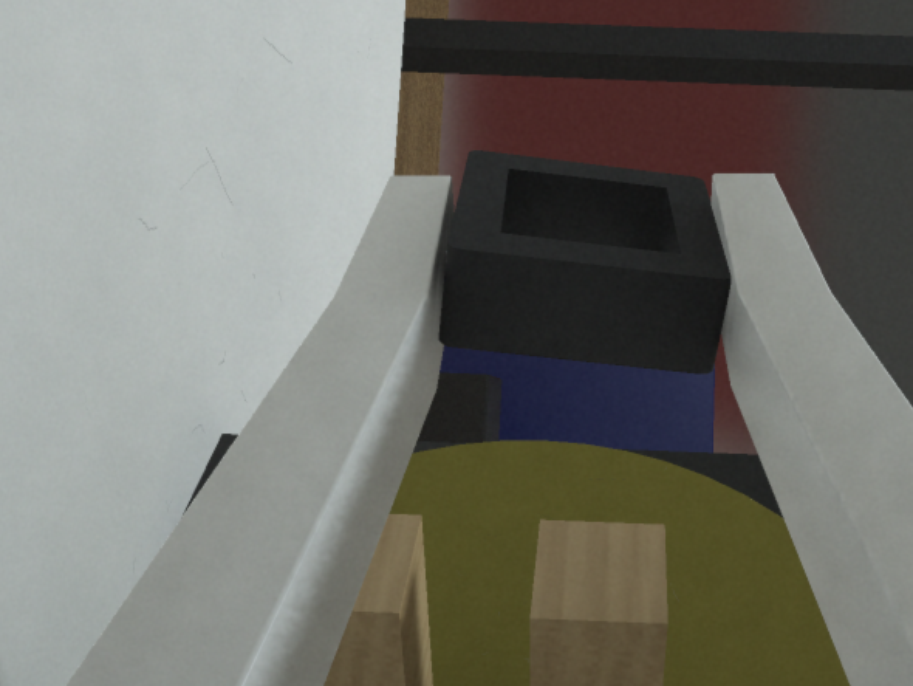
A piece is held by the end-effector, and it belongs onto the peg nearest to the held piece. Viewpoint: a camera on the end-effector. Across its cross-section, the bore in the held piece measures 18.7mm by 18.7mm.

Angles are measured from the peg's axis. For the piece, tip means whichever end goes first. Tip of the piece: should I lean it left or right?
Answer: Right.

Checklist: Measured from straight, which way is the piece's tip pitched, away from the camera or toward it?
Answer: The tip is pitched 6° toward the camera.

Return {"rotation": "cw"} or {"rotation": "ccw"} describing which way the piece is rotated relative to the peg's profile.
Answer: {"rotation": "ccw"}

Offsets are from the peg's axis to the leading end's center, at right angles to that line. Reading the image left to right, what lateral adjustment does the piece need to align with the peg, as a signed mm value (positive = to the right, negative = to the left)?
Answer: +4 mm
